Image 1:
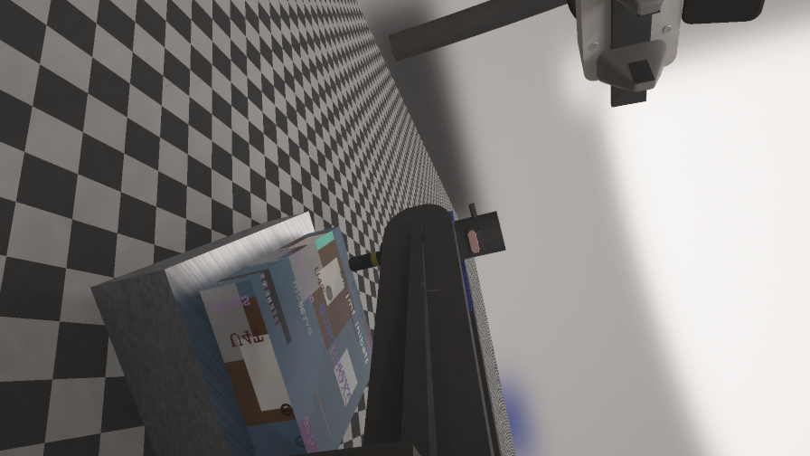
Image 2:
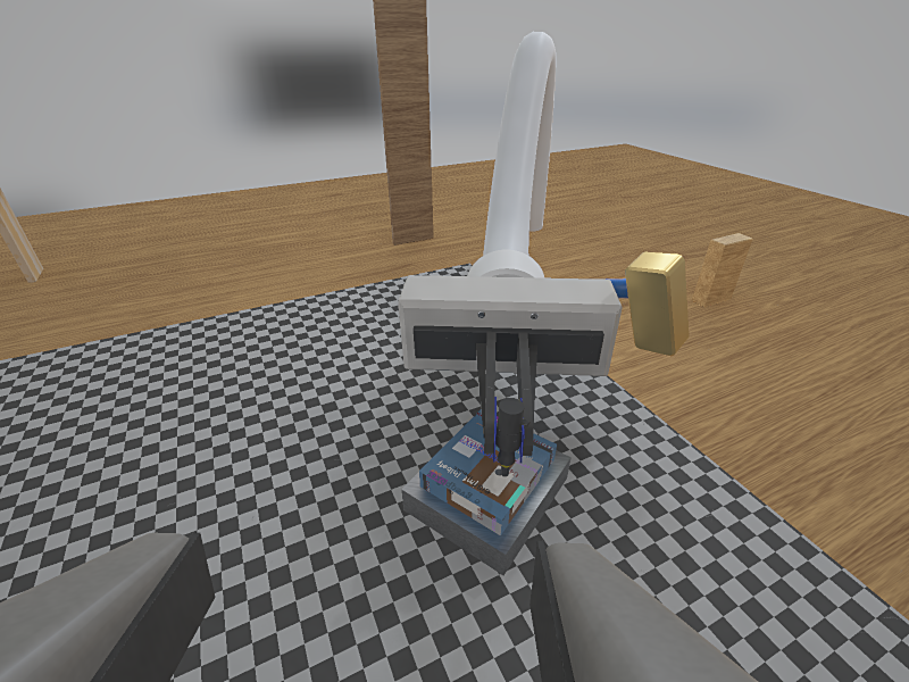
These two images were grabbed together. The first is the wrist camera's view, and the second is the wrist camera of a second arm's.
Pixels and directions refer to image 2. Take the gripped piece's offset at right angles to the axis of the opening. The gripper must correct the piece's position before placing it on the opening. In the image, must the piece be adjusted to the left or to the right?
To the left
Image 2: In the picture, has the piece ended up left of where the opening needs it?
No
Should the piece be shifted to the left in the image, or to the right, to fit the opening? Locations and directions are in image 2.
It should be shifted to the left.
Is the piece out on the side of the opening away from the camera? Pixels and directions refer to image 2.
No
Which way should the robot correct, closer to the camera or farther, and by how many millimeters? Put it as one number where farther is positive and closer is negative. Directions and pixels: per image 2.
+7.7 mm
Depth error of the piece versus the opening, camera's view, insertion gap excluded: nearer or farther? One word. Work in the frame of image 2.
nearer
